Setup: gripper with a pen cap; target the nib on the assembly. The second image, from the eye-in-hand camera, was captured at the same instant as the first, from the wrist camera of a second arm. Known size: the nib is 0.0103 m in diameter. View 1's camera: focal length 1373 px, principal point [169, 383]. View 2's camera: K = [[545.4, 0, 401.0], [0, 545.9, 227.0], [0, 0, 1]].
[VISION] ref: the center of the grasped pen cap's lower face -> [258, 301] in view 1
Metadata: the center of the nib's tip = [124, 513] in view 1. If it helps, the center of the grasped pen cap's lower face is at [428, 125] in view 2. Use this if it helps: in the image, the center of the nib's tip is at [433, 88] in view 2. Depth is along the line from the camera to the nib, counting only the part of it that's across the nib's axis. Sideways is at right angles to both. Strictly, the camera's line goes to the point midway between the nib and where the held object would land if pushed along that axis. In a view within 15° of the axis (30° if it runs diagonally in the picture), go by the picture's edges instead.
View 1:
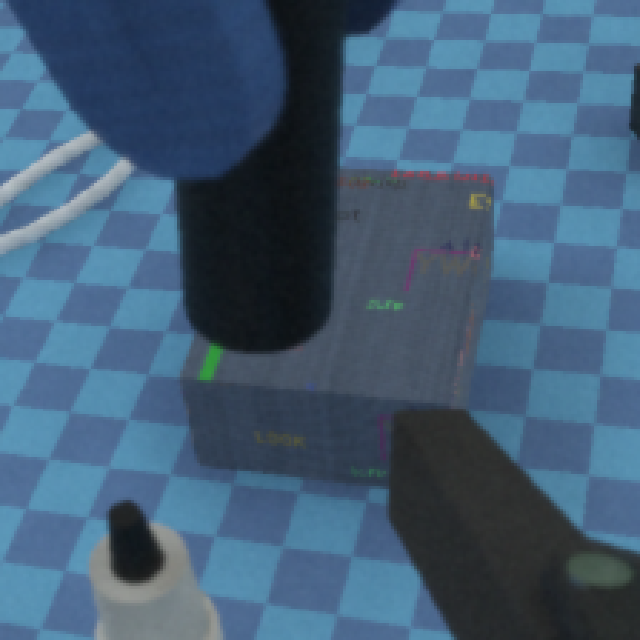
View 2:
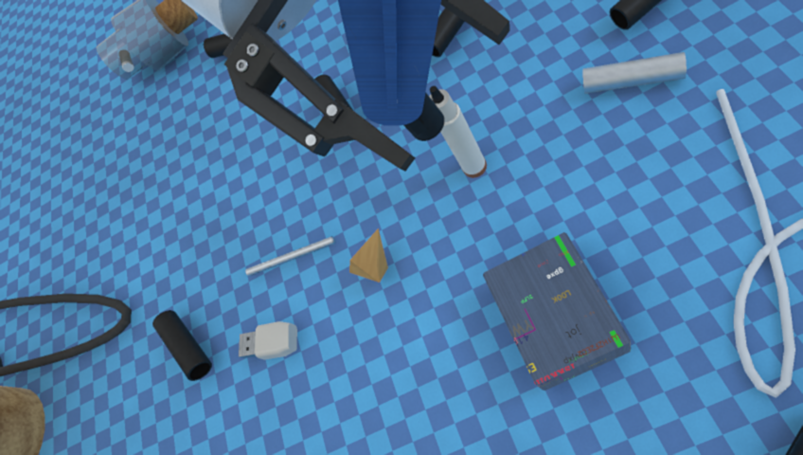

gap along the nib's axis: 7.3 mm

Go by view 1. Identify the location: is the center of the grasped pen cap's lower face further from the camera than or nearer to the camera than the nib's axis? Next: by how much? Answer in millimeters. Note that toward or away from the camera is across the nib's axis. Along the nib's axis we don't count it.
15.7 mm further
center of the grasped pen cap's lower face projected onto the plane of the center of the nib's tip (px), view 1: [266, 356]
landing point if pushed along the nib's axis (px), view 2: [434, 135]
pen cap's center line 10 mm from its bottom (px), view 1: [256, 221]

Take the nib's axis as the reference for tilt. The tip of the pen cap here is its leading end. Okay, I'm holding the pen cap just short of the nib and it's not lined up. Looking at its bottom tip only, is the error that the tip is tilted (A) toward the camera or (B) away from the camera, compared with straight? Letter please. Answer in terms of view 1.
B

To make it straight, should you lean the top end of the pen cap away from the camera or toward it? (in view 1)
away
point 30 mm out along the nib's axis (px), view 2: [406, 39]

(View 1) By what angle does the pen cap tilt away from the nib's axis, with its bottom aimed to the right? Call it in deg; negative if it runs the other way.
-4.9

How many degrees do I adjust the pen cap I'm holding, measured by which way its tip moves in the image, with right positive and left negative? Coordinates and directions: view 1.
4.9°
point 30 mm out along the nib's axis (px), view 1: [51, 257]
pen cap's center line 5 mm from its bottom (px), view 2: [422, 118]

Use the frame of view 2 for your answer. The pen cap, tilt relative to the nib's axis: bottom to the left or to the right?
right

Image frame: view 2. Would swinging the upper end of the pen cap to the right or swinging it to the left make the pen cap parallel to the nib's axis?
right

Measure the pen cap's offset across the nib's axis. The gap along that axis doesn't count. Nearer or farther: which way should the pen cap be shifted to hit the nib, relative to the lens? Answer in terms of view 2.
Farther

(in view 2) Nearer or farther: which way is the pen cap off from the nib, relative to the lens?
Nearer
